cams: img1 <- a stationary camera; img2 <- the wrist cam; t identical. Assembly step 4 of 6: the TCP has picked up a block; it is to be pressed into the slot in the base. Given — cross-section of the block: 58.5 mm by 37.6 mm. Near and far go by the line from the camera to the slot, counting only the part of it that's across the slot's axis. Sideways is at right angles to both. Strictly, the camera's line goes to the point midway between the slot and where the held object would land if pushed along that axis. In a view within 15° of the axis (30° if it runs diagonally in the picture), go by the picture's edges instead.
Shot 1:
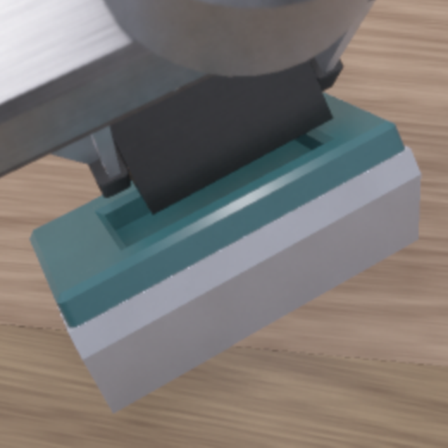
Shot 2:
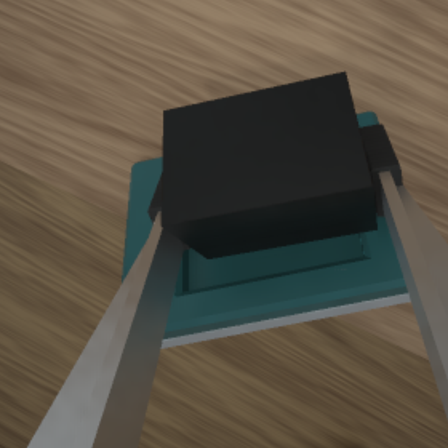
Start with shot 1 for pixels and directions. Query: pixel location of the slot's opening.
[210, 175]
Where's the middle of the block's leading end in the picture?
[227, 146]
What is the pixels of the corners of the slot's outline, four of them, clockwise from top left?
[101, 209], [282, 116], [326, 140], [126, 245]
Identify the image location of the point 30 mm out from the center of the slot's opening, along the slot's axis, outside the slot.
[169, 85]
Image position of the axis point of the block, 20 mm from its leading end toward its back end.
[201, 89]
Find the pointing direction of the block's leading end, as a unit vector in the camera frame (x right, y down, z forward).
[0.34, 0.87, 0.37]
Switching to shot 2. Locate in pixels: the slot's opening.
[264, 214]
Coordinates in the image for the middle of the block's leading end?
[284, 192]
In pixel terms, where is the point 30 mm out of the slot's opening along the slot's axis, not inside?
[243, 173]
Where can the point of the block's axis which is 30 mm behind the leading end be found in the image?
[265, 158]
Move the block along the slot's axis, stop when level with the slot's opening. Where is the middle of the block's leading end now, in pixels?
[286, 198]
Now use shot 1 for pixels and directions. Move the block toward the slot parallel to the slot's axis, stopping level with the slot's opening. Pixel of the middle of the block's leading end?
[233, 159]
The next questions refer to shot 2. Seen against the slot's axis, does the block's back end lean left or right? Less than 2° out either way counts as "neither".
left
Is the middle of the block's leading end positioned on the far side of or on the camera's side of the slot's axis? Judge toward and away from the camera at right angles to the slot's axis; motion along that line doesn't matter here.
far side
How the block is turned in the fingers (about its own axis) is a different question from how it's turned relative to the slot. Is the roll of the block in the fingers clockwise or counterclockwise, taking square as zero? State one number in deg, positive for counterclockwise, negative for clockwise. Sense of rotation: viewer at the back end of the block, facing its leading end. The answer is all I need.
0
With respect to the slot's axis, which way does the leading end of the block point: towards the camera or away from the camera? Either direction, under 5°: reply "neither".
away
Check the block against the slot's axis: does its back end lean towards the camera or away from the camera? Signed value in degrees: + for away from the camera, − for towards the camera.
-6
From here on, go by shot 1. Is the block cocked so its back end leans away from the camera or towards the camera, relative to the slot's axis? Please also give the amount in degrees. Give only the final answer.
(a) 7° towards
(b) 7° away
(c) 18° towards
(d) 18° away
a
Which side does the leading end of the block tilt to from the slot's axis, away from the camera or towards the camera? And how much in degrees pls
away, 7°
